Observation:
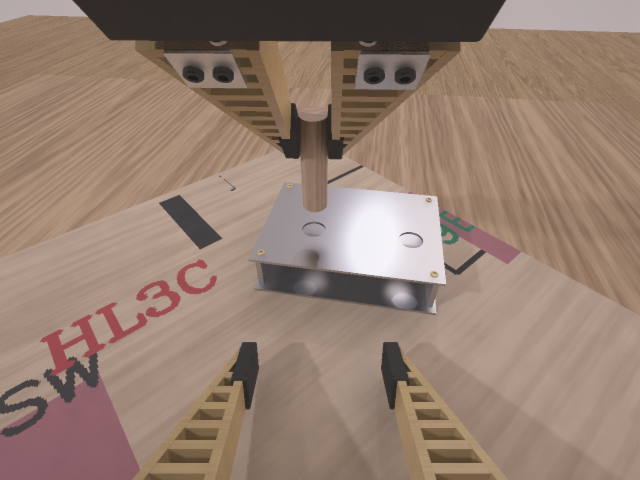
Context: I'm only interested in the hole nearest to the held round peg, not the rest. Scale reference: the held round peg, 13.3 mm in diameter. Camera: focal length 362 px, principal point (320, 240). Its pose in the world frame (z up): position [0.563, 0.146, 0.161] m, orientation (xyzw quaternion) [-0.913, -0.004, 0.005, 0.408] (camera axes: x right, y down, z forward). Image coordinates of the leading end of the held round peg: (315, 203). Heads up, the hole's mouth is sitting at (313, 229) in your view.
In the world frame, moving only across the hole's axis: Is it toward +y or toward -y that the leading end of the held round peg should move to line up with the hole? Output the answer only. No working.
+y
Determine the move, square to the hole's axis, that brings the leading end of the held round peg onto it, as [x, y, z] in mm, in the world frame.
[-1.1, 1.5, 0.0]
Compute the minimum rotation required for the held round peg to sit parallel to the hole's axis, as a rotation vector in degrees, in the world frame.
[-7, 0, 0]
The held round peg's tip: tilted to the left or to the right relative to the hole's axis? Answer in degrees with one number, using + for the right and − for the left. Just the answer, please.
0.1
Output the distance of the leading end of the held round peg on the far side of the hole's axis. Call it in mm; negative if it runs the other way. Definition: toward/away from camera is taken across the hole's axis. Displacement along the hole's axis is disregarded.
-2
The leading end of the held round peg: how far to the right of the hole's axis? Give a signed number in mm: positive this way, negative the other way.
1
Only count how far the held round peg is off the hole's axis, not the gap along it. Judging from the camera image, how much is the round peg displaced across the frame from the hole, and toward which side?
1 mm toward the right
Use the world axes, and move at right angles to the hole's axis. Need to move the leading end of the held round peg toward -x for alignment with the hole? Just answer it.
yes
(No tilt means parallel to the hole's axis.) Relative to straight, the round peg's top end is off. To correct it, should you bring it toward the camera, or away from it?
away
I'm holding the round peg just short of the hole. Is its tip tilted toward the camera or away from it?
Away from the camera.
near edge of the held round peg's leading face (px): (315, 212)
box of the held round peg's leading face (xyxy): [303, 195, 327, 212]
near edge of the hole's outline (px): (314, 236)
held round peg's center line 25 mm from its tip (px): (314, 166)
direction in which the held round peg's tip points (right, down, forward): [0.01, 0.66, 0.75]
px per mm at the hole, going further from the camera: 1.1
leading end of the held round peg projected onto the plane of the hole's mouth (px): (315, 230)
